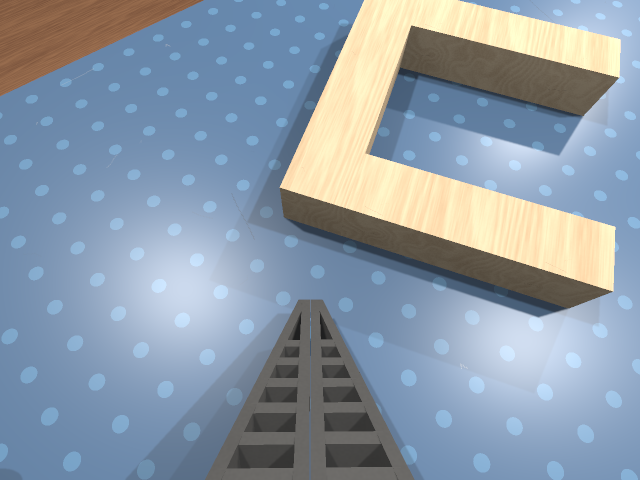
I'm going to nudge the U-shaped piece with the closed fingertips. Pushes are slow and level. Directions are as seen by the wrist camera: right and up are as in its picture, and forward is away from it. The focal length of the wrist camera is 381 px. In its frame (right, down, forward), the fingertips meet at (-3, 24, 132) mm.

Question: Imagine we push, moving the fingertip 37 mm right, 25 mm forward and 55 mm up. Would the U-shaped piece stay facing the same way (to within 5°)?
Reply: Yes
